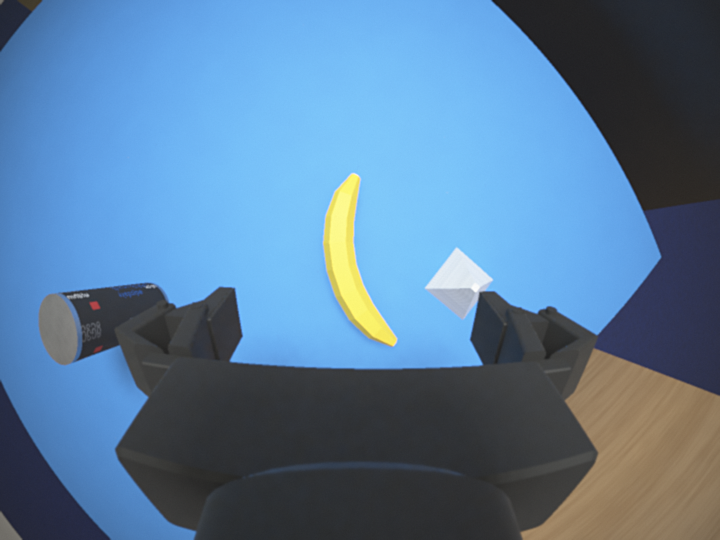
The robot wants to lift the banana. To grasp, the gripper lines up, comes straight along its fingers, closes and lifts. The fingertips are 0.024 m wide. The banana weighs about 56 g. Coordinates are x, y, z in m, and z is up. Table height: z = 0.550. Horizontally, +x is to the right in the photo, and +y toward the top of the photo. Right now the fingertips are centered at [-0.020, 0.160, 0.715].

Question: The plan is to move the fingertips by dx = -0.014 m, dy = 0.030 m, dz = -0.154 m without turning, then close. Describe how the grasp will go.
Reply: It's held firmly, and lifts cleanly.

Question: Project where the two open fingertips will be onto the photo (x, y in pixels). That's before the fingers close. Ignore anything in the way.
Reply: [284, 251] and [396, 252]

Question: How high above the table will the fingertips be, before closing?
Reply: 0.011 m
